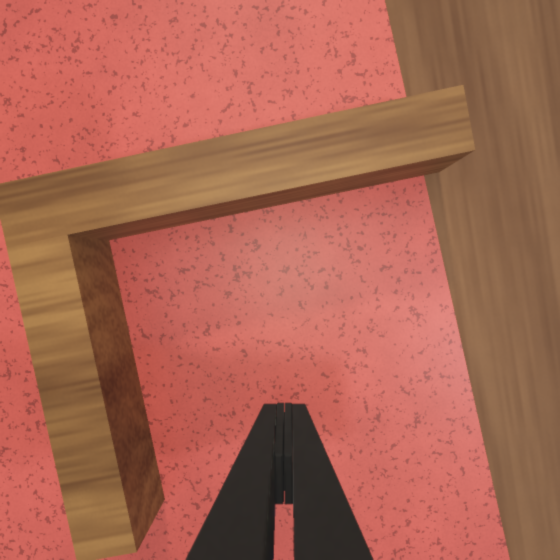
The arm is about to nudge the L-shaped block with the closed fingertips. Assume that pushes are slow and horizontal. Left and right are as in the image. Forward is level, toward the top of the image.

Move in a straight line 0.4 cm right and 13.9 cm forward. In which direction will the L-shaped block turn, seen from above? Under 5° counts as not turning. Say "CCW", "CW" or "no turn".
CCW
